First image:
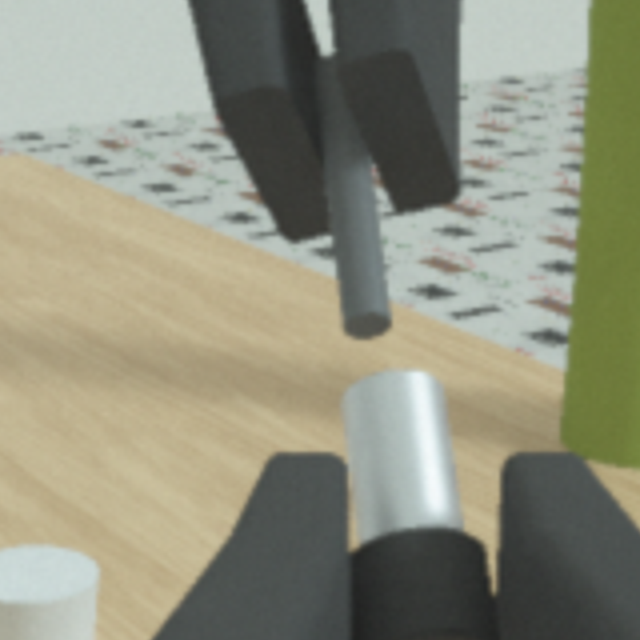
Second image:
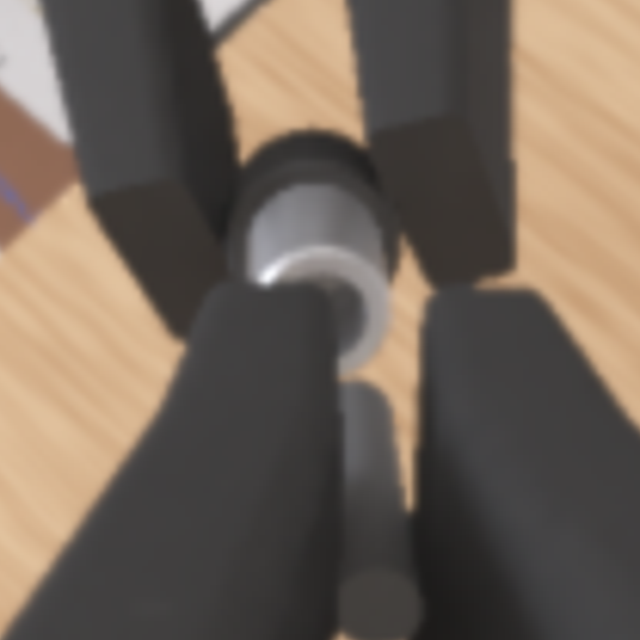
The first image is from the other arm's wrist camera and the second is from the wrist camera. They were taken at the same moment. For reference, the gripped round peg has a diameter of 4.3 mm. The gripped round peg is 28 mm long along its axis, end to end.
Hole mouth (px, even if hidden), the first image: (391, 393)
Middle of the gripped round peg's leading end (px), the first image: (367, 326)
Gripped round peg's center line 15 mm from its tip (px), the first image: (349, 182)
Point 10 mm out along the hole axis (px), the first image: (378, 291)
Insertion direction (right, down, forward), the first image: [0.08, 0.92, -0.38]
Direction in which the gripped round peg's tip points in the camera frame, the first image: [0.08, 0.92, -0.38]
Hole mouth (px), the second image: (321, 317)
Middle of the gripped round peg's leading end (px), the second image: (355, 414)
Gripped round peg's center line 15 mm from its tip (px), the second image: (366, 511)
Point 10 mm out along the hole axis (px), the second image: (326, 371)
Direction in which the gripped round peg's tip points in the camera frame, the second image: [0.02, -0.40, 0.92]
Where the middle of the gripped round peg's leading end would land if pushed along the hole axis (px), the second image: (349, 365)
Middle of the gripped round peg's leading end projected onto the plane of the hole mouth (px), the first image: (379, 415)
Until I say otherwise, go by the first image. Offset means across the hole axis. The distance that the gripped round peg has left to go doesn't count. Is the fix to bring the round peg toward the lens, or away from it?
Toward the lens, 3.2 mm.
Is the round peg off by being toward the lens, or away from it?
Away from the lens, 3.2 mm.
